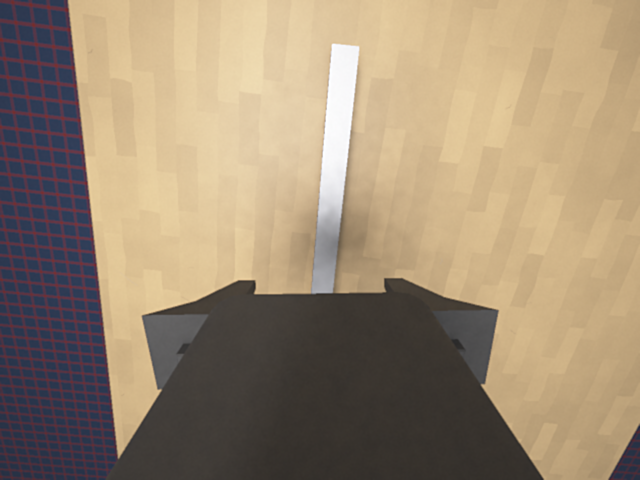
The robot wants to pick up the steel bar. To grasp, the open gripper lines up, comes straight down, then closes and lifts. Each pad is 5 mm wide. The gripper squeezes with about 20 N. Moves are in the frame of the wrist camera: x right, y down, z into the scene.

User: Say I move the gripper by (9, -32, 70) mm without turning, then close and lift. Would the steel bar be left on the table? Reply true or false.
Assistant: true
